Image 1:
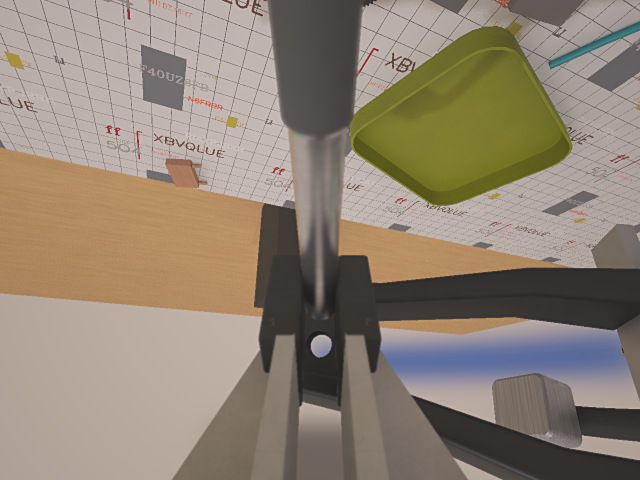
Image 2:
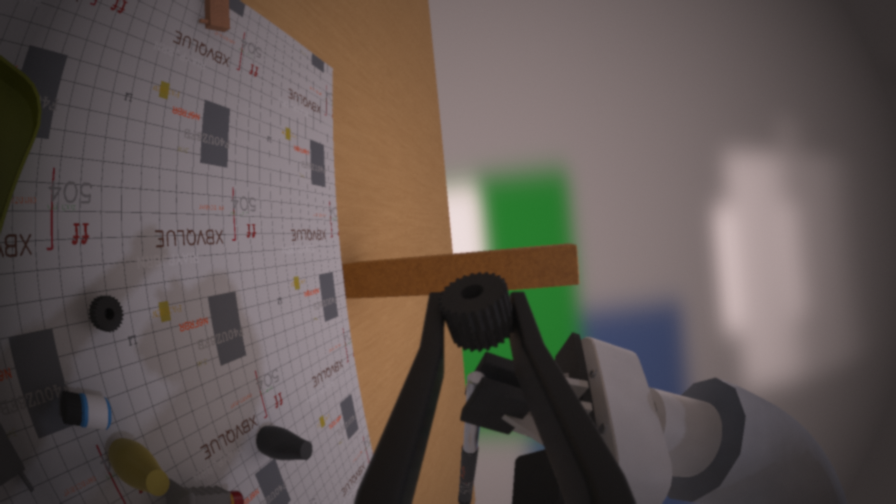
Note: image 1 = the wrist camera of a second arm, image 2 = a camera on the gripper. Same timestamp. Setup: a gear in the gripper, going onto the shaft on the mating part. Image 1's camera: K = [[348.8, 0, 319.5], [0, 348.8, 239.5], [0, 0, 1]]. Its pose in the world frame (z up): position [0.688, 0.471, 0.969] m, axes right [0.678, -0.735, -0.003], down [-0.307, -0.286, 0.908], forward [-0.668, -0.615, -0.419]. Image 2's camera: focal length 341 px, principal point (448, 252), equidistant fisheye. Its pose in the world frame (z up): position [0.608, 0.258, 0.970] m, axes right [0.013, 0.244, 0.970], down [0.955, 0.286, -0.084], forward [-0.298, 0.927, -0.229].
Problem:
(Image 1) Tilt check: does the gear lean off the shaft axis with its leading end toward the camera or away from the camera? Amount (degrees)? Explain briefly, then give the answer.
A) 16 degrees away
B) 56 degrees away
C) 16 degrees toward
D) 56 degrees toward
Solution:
Leading end at (318, 344)
10 mm back along its center line: (320, 345)
If it were straight, that would be at (319, 353)
The difference has a component of 7.4 px away from the camera
At about 2.74 px/mm, that's 7.4 / 2.74 = 2.7 mm
Its back end leans asin(2.7 / 10) = 16° that way, so its leading end points toward the camera
Answer: C

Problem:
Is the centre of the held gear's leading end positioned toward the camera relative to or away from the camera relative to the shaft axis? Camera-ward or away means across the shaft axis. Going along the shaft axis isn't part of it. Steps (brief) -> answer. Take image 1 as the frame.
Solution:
Image 1: leading end at (318, 344), shaft at (320, 307)
Image 2: leading end at (483, 328), shaft at (476, 377)
Let g be the gap along the axis, d the offset away from image 1's camera, and s the offset to the right in image 1
s ≈ -0.7 mm
In image 1 it looks 12.2 mm out along the axis: 0.41 g - 0.91 d - 0.01 s = 12.2
In image 2 it looks 18.8 mm out along the axis: 0.67 g + 0.05 d - 0.74 s = 18.8
Solving: g = 27.4 mm, d = -1.1 mm
Answer: toward

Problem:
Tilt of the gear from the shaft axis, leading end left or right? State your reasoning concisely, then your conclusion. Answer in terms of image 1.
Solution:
Leading end at (318, 344)
10 mm back along its center line: (320, 345)
If it were straight, that would be at (319, 353)
The difference has a component of 1.7 px right
At about 2.75 px/mm, that's 1.7 / 2.75 = 0.6 mm
Its back end leans asin(0.6 / 10) = 3° that way, so its leading end points left
Answer: left
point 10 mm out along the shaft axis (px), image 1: (320, 321)
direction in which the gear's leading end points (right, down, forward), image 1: [-0.06, -0.33, -0.94]
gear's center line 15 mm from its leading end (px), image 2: (473, 298)
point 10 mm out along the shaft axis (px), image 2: (477, 361)
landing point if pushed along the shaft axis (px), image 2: (479, 376)
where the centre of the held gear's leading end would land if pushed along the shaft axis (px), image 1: (317, 311)

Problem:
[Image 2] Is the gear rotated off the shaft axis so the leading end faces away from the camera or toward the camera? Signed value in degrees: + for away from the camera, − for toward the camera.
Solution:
2

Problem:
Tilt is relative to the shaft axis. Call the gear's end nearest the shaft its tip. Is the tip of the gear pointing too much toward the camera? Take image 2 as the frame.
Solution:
No
